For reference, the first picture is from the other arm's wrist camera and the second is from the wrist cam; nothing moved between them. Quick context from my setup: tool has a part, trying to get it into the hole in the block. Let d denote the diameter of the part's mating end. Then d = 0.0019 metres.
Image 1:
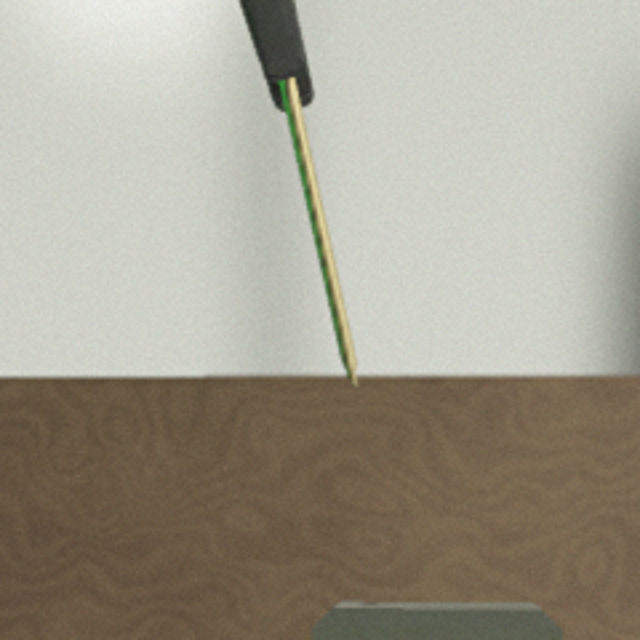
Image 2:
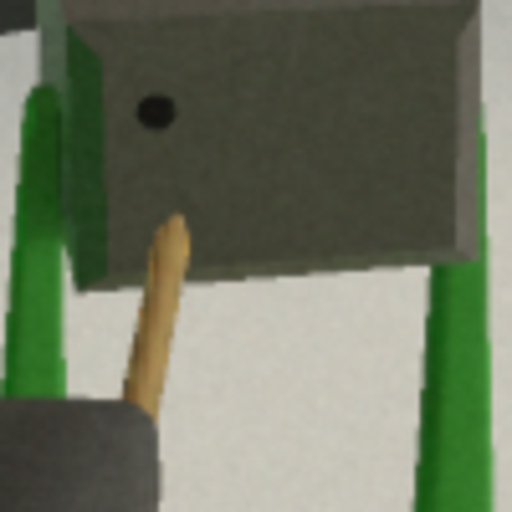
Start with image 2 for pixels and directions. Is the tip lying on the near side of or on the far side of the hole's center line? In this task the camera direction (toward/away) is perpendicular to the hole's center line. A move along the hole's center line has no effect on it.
Near side
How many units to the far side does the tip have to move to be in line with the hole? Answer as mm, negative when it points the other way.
3
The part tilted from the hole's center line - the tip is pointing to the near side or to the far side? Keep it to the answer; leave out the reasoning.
Near side
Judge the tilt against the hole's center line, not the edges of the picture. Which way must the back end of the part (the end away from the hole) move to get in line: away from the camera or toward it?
Toward it
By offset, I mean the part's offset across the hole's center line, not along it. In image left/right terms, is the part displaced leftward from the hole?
Yes
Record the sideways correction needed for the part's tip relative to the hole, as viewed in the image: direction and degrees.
Left, 14°
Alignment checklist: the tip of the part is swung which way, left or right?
right
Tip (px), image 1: (354, 386)
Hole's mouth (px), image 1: (368, 603)
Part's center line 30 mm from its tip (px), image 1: (293, 111)
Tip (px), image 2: (177, 215)
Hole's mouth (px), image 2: (156, 112)
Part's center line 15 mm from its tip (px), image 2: (148, 363)
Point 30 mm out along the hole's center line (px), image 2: (223, 302)
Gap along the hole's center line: 25 mm
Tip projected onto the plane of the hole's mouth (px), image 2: (128, 69)
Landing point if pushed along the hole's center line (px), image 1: (355, 602)
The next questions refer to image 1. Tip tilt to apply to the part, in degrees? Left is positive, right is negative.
+13°
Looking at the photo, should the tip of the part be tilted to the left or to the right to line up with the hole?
To the left.
